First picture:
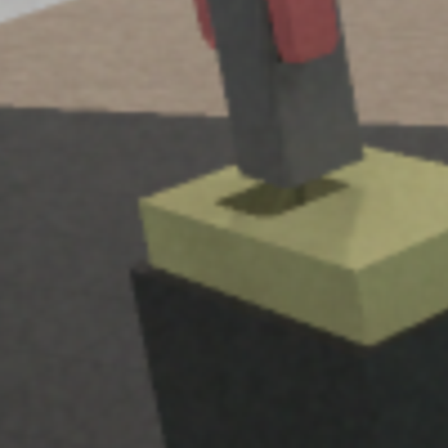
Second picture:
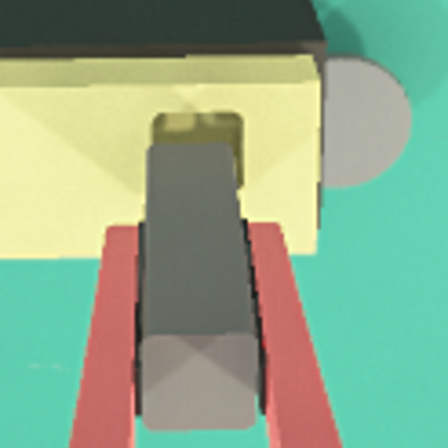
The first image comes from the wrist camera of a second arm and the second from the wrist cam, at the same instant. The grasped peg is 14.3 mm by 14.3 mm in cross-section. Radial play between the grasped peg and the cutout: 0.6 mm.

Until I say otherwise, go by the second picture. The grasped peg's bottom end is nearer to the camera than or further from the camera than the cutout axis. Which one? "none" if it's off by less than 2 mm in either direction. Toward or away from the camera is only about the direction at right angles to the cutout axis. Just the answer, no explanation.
further
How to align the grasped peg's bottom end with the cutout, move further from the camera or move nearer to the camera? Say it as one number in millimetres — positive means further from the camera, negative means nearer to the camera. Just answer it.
-3.1
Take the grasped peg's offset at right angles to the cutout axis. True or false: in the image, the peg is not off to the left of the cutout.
False
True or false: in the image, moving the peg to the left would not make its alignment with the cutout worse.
False
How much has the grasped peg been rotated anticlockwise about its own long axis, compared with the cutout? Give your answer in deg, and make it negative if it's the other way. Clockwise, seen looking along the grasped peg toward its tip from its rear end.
0.0
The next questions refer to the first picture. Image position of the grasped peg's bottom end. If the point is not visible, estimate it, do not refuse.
x=302, y=166
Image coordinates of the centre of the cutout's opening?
x=282, y=193
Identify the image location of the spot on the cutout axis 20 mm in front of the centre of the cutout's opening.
x=259, y=64
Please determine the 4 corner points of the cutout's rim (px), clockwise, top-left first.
x=210, y=202, x=297, y=169, x=355, y=184, x=266, y=219
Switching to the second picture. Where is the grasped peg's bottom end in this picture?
x=190, y=181
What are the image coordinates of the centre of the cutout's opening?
x=198, y=153
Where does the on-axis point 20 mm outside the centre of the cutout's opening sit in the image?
x=202, y=223
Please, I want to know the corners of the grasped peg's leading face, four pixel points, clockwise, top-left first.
x=146, y=144, x=233, y=142, x=232, y=218, x=147, y=220
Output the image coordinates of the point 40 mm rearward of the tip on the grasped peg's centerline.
x=198, y=353
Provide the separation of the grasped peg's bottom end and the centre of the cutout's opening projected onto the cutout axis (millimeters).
3.4 mm
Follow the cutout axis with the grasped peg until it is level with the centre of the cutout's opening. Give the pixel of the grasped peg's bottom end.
x=189, y=170
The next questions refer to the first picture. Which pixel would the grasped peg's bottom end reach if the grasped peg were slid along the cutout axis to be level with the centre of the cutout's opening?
x=306, y=188
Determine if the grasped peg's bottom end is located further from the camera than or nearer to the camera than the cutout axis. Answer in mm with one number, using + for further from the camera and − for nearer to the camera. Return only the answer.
0.4
